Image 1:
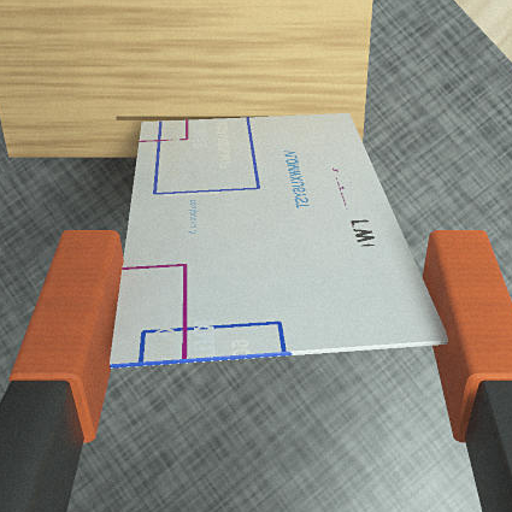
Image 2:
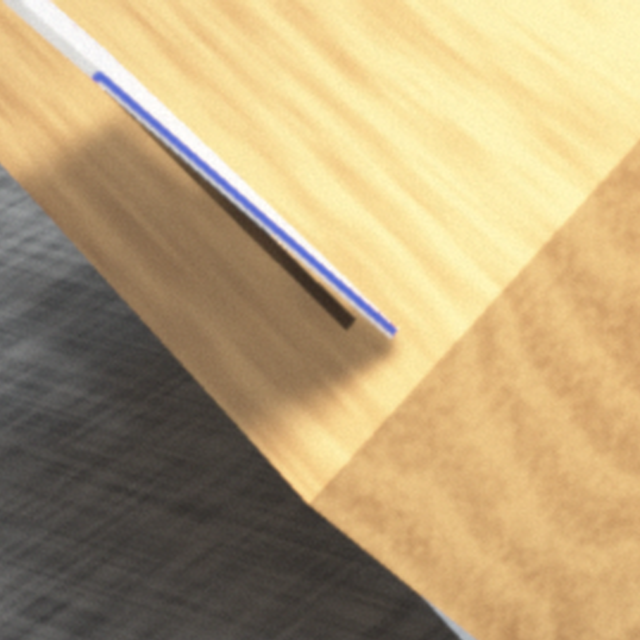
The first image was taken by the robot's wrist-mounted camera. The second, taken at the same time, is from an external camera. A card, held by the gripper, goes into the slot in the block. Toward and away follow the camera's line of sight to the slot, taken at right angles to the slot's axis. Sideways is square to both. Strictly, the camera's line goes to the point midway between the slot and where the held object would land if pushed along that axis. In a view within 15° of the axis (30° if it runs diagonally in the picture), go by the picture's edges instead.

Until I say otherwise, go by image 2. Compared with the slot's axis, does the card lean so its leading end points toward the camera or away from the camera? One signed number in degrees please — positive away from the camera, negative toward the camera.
5.7

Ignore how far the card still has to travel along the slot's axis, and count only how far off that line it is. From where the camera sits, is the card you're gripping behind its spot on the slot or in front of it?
In front

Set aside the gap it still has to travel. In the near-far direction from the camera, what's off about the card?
It's too near the camera.
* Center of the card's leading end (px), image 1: (246, 118)
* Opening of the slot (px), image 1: (218, 118)
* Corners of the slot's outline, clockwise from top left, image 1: (120, 116), (316, 116), (316, 120), (120, 120)
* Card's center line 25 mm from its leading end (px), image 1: (254, 165)
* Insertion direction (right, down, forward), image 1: [0.00, -0.52, 0.86]
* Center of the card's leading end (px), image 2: (239, 185)
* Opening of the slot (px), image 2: (220, 196)
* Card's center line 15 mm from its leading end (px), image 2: (123, 84)
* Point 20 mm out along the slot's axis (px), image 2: (58, 56)
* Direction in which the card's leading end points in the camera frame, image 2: [0.60, 0.46, 0.65]
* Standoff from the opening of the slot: 4.1 mm
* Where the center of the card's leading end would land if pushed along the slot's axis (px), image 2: (272, 214)
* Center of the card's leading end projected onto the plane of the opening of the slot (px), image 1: (247, 111)

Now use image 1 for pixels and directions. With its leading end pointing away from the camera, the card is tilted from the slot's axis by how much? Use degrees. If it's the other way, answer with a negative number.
1.0

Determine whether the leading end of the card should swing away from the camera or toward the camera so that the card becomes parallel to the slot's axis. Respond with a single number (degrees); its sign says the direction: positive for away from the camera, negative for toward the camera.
-1.0

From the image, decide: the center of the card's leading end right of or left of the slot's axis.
Right

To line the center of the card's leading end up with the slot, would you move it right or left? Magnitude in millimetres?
7.5 mm left
